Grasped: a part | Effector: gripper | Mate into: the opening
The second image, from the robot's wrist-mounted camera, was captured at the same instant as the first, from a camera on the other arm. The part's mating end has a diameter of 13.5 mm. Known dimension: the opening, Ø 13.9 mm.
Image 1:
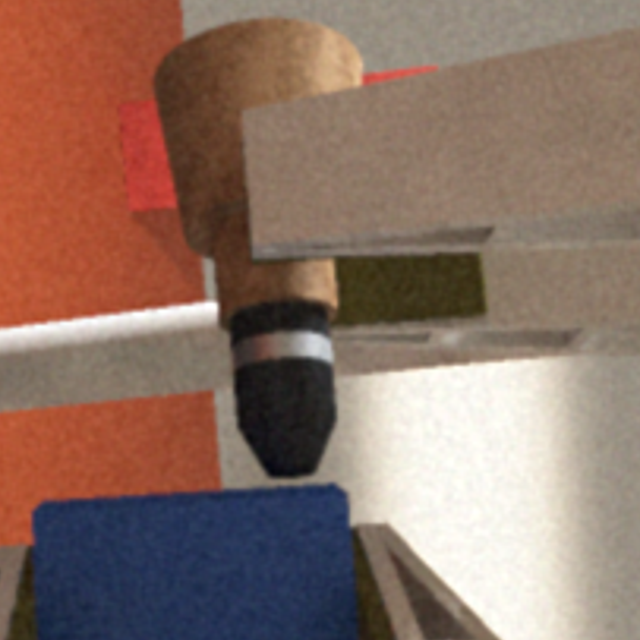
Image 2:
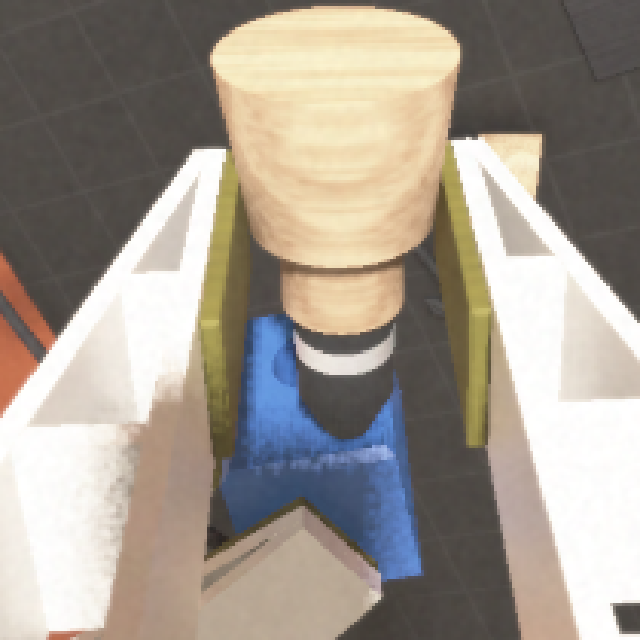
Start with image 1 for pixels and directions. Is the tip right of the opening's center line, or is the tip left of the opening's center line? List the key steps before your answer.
Tip at (291, 474), opening at (157, 496)
Gap along the axis ≈ 2.0 mm
Pushed straight in, it lands at (292, 489)
Its miss has a component of 135.4 px right
Scale that way ≈ 7.71 px/mm
Offset = 135.4 / 7.71 = 17.6 mm
Answer: Right
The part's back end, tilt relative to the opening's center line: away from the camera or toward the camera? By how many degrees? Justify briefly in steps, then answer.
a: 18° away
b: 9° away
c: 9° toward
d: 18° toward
Tip at (291, 474)
50 mm back along its center line: (261, 128)
If it were straight, that would be at (267, 102)
The difference has a component of 21.1 px away from the camera
At about 2.65 px/mm, that's 21.1 / 2.65 = 8.0 mm
Its back end leans asin(8.0 / 50) = 9° that way, so its tip points toward the camera
Answer: b
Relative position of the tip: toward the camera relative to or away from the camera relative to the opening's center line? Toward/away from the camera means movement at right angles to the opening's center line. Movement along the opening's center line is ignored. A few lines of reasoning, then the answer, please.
Image 1: tip at (291, 474), opening at (157, 496)
Image 2: tip at (346, 422), opening at (315, 358)
Let g be the gap along the axis, d the offset away from image 1's camera, and s the offset to the right in image 1
s ≈ 17.6 mm
In image 1 it looks 1.9 mm out along the axis: 1.0 g - 0.03 d = 1.9
In image 2 it looks 2.1 mm across the axis (right is positive): 0.98 d - 0.18 s = 2.1
Solving: g = 2.1 mm, d = 5.4 mm
Answer: Away
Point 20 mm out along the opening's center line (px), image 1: (148, 341)
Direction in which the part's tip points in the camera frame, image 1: [0.07, 0.98, -0.20]
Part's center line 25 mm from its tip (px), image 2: (342, 275)
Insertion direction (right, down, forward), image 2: [0.18, 0.89, 0.42]
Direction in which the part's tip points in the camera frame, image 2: [0.02, 0.91, 0.42]
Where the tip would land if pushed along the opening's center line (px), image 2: (349, 433)
